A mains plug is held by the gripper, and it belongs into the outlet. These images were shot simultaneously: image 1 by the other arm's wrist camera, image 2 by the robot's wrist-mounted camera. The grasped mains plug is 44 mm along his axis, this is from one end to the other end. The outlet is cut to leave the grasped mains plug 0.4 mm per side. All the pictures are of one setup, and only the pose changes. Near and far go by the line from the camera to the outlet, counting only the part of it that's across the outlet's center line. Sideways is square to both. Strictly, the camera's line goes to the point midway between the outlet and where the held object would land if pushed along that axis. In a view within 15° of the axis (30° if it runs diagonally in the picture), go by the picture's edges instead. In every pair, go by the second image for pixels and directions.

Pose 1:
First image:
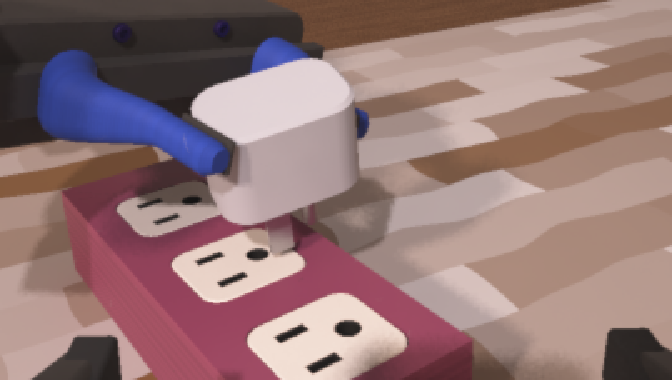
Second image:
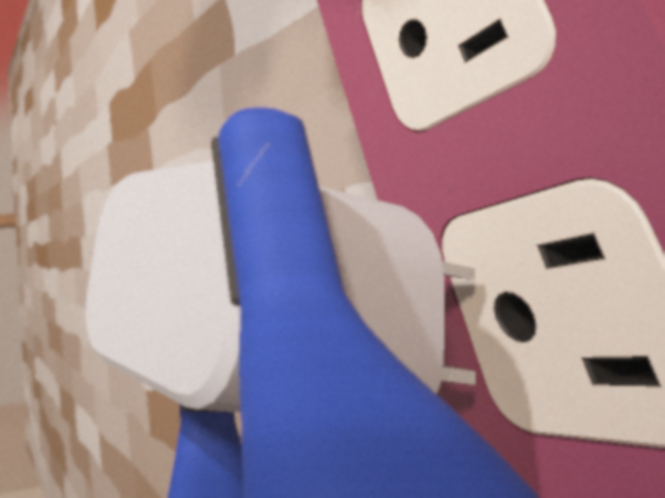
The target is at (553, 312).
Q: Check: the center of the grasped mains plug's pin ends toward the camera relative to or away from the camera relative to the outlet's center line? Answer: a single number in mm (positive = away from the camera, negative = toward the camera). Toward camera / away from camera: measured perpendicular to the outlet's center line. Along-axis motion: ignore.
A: 16.0
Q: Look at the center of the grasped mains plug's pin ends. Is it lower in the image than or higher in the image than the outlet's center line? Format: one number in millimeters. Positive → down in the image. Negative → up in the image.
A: -1.9
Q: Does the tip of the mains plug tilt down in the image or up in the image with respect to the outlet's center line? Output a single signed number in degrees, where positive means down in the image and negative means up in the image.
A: 12

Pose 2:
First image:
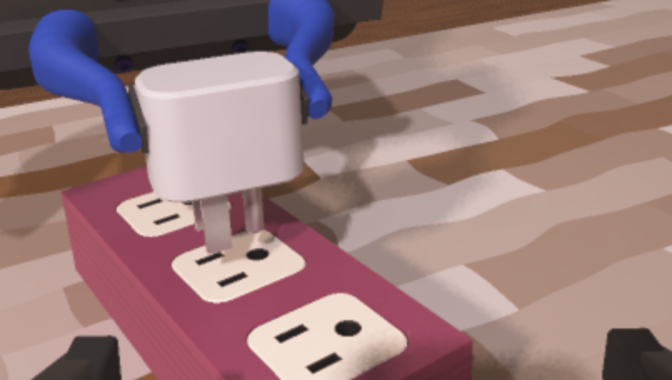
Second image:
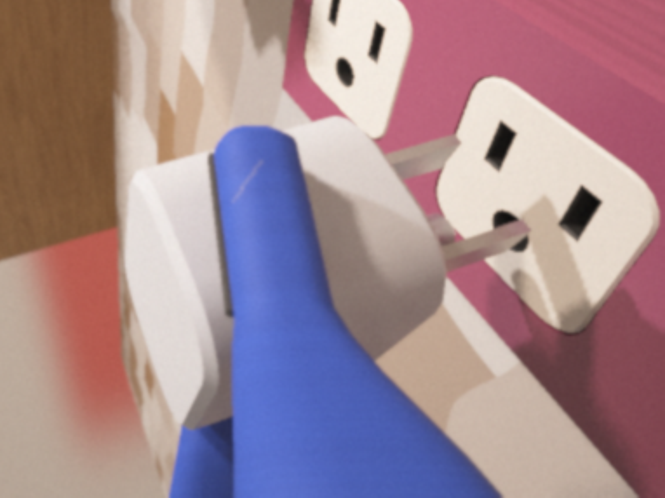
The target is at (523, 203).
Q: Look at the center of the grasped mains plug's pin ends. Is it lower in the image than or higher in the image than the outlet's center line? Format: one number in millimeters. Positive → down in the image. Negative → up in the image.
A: -1.7
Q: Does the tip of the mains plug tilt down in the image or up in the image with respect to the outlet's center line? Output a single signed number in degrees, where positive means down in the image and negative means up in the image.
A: 0

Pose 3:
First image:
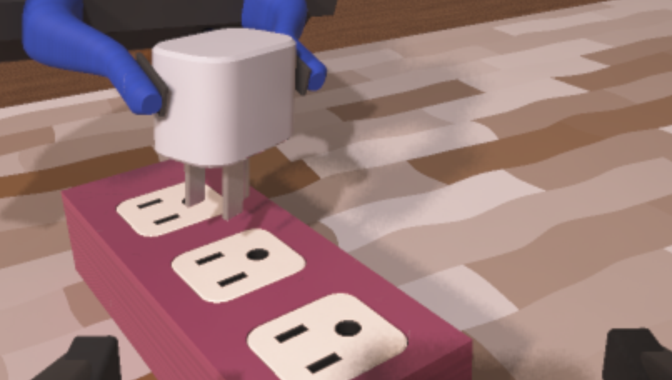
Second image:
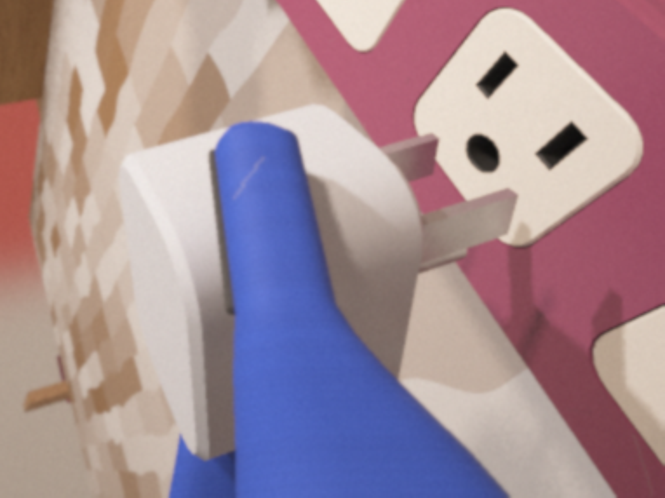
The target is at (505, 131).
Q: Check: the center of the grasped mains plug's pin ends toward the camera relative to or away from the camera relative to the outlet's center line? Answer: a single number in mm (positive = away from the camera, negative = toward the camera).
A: -0.9
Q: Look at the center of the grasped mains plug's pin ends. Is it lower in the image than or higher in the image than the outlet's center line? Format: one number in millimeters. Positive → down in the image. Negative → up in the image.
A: 8.9
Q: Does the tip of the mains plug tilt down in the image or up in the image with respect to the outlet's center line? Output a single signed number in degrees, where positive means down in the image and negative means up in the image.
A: -2

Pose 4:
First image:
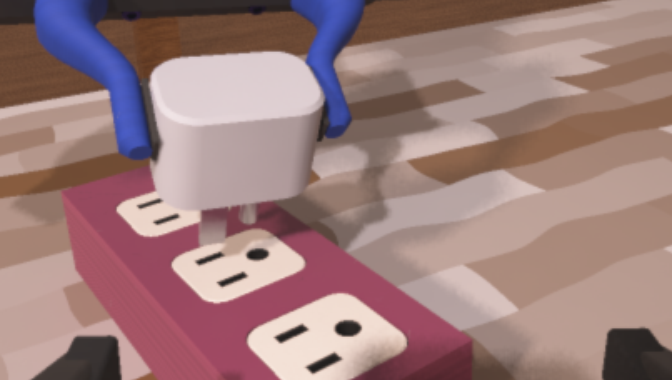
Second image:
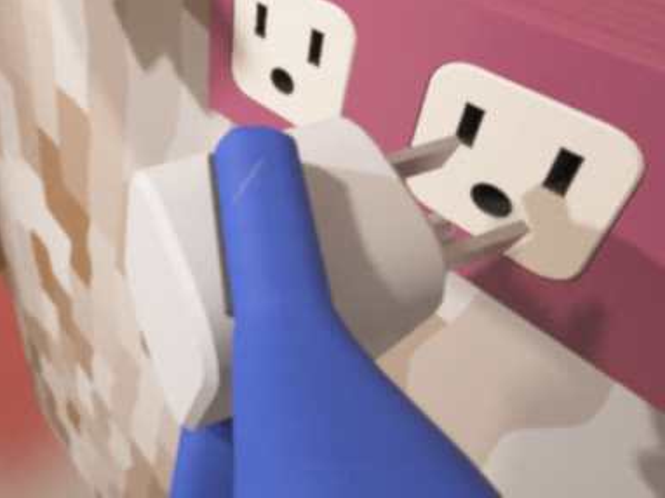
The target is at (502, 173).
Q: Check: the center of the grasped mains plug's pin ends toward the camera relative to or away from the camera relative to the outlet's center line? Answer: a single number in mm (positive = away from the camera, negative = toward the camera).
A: -2.2
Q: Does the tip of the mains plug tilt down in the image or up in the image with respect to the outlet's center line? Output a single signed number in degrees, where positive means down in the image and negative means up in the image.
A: 19
